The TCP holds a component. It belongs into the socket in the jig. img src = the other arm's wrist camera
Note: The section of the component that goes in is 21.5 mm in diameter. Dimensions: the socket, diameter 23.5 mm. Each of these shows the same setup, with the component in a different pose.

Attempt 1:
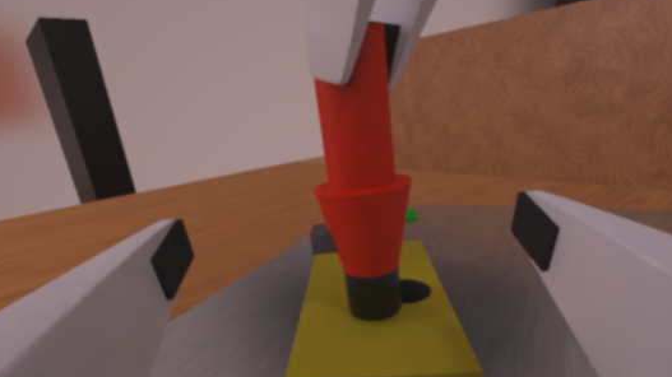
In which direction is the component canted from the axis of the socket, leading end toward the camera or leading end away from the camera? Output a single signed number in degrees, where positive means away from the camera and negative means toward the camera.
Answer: +1

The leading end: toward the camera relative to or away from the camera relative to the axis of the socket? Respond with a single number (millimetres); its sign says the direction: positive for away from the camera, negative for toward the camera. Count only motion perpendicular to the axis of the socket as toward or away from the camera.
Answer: -18.3

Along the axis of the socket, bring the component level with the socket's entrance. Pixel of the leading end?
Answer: (375, 312)

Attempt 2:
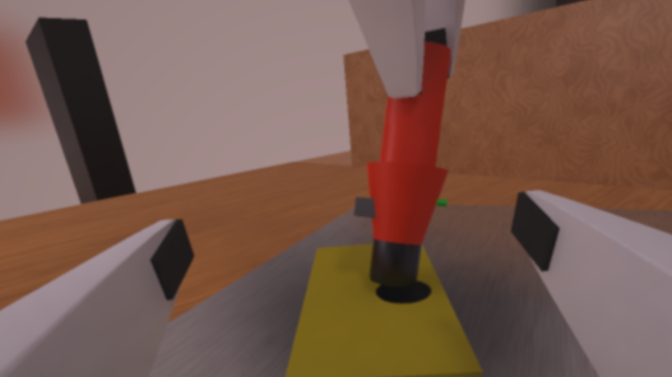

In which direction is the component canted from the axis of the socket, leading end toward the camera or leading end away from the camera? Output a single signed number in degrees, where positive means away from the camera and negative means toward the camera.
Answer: -15

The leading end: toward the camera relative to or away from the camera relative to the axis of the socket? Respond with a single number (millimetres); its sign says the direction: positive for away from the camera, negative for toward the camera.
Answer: +2.6

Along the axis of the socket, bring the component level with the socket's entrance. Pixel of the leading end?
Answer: (392, 288)

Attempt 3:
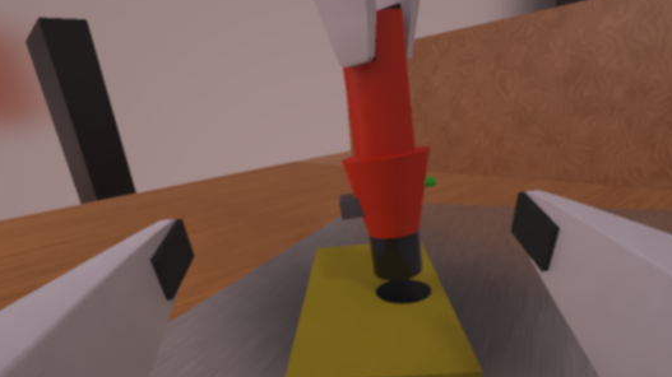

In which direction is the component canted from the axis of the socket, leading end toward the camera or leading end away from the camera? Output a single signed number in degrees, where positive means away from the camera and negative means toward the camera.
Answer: -2

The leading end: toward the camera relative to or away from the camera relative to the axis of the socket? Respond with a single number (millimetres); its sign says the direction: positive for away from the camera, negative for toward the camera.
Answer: +1.1

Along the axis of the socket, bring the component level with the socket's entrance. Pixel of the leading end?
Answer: (399, 289)

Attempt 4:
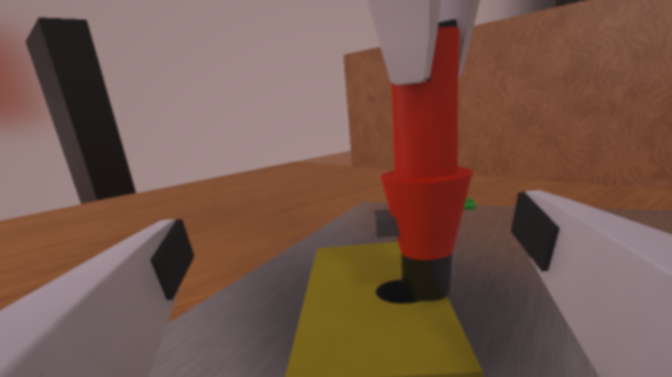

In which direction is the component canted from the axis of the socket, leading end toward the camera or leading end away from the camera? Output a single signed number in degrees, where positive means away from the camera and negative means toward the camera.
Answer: 0

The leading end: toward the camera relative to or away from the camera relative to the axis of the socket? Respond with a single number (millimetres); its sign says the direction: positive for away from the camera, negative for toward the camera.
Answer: -1.9

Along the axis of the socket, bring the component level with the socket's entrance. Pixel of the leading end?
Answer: (427, 292)

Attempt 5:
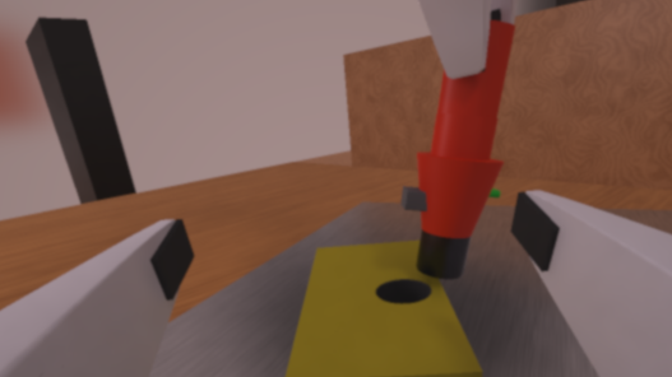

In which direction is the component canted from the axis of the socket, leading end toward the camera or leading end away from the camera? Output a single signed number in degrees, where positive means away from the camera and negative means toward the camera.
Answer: -4

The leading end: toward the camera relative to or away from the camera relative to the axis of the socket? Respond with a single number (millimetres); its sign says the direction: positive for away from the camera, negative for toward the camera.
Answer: +10.2

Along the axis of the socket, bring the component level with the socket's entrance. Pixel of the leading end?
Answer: (439, 280)

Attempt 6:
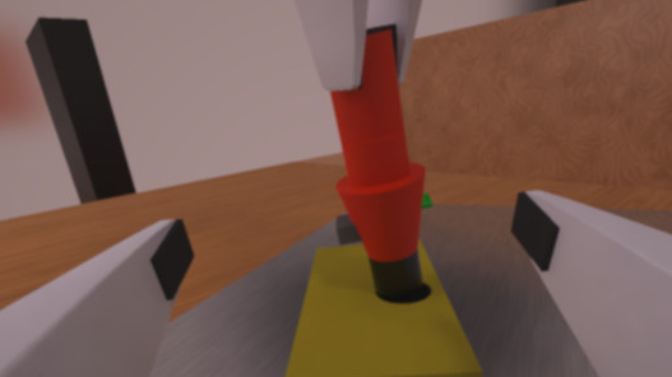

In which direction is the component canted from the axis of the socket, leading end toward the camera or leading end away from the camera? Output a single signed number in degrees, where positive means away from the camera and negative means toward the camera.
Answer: +8

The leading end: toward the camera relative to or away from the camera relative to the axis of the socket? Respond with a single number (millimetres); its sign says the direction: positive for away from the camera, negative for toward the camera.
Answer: +1.3

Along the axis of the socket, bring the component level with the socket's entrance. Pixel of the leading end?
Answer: (398, 289)

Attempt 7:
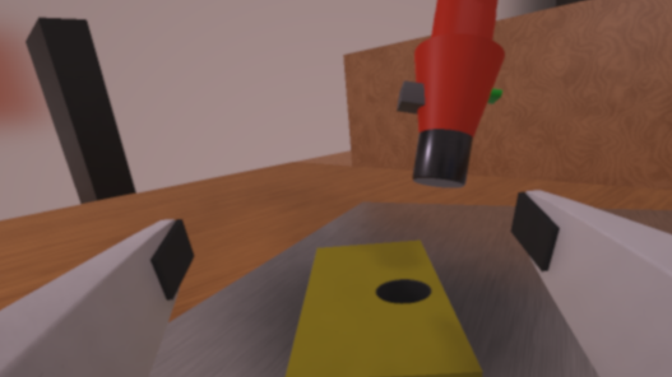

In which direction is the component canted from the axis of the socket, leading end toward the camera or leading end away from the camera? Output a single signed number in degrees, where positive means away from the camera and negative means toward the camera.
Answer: -21

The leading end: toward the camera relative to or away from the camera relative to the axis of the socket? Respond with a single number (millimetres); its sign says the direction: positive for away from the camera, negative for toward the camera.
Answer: +5.3

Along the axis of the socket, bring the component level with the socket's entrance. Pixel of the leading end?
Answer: (438, 285)

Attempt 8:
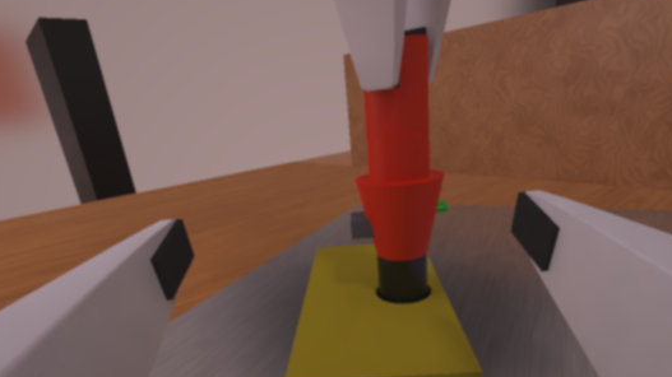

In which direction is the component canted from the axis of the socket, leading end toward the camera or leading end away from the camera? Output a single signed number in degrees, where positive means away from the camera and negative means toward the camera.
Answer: 0

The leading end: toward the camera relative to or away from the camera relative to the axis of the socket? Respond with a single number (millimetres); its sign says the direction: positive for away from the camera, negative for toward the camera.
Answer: 0.0

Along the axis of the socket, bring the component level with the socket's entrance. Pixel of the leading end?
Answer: (403, 290)
